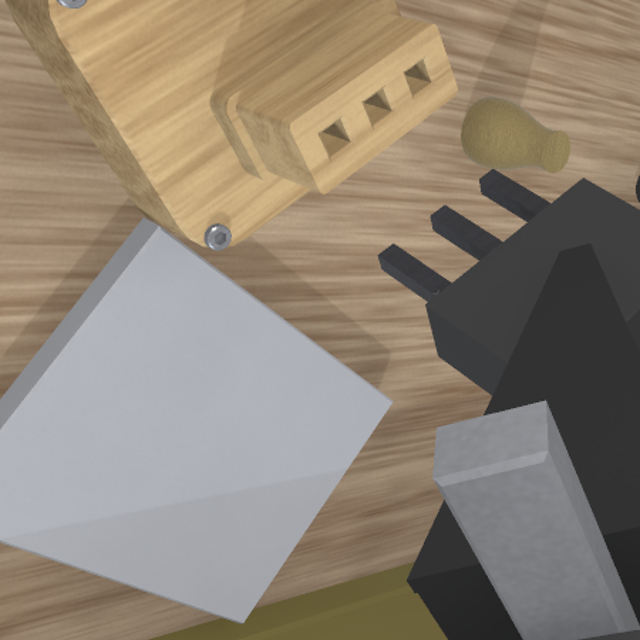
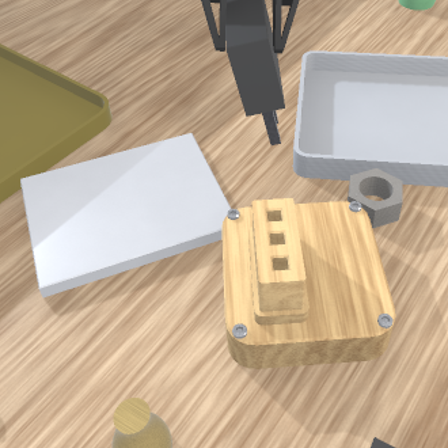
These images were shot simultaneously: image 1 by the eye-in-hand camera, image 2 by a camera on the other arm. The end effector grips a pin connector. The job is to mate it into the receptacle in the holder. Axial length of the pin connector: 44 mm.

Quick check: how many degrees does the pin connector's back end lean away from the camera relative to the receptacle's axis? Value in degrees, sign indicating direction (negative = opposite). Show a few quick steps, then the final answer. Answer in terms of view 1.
Tip at [439, 217]
20 mm back along its center line: [522, 271]
If it were straight, that would be at [521, 249]
The difference has a component of 9.4 px further from the camera
At about 3.87 px/mm, that's 9.4 / 3.87 = 2.4 mm
Its back end leans asin(2.4 / 20) = 7° that way, so its tip points nearer to the camera
Final answer: +7

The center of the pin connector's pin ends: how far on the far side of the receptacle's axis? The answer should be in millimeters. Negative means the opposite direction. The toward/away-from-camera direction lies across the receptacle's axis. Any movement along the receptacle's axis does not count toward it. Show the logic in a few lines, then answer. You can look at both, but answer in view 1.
View 1: tip at [439, 217], receptacle at [380, 107]
View 2: tip at [273, 121], receptacle at [277, 237]
Let g be the gap along the axis, d the offset away from view 1's camera, and s the offset downward in view 1
s ≈ 16.0 mm
In view 1 it looks 14.3 mm out along the axis: 0.65 g + 0.76 d - 0.04 s = 14.3
In view 2 it looks 42.4 mm out along the axis: 0.64 g - 0.57 d + 0.51 s = 42.4
Solving: g = 40.3 mm, d = -14.8 mm
Final answer: -14.8

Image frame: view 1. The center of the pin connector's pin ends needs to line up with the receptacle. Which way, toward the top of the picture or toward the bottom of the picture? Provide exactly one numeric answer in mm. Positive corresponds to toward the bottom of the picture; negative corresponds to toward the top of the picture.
-16.0

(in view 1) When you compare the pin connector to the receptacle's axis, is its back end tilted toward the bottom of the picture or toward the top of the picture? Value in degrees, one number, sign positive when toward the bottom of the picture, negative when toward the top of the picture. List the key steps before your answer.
Tip at [439, 217]
20 mm back along its center line: [522, 271]
If it were straight, that would be at [521, 249]
The difference has a component of 21.3 px toward the bottom of the picture
At about 6.05 px/mm, that's 21.3 / 6.05 = 3.5 mm
Its back end leans asin(3.5 / 20) = 10° that way, so its tip points toward the top of the picture
Final answer: +10
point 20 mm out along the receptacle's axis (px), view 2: [277, 202]
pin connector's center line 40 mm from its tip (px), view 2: [247, 24]
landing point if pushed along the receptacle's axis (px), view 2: [272, 197]
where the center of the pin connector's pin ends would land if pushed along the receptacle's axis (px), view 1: [300, 164]
